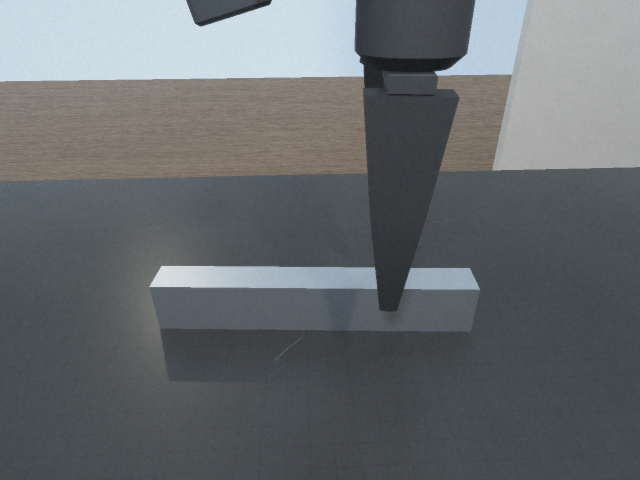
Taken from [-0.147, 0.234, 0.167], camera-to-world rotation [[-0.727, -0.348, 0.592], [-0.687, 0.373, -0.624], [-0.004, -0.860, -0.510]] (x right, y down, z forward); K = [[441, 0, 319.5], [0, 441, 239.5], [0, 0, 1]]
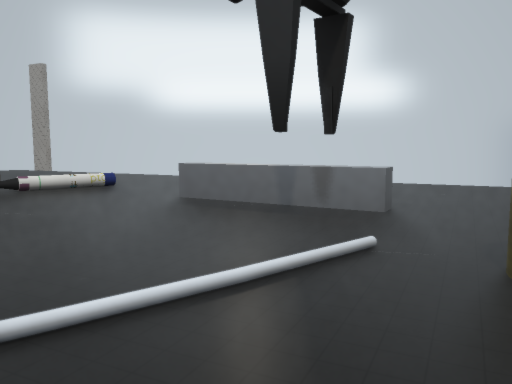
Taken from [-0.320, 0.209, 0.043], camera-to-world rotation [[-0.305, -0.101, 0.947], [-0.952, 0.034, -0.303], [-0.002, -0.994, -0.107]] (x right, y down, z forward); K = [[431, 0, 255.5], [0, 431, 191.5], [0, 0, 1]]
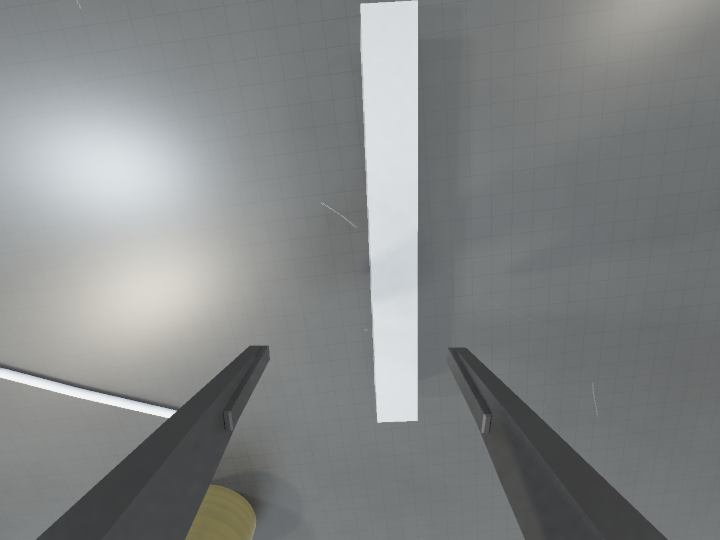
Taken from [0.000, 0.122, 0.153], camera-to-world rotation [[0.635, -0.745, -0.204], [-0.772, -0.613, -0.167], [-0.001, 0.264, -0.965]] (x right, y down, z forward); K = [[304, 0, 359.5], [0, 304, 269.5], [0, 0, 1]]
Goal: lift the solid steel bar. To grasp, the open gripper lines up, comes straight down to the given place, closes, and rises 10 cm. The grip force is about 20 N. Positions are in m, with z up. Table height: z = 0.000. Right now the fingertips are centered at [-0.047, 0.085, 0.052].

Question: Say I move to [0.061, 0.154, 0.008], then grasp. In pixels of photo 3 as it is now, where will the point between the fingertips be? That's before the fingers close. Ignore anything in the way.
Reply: [397, 13]

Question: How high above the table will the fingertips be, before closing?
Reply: 0.008 m

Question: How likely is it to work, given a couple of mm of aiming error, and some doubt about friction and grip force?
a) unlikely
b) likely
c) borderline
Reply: a

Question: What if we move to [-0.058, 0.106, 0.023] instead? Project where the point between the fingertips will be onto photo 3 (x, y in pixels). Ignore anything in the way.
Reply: [308, 310]

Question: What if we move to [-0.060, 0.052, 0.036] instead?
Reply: [397, 396]
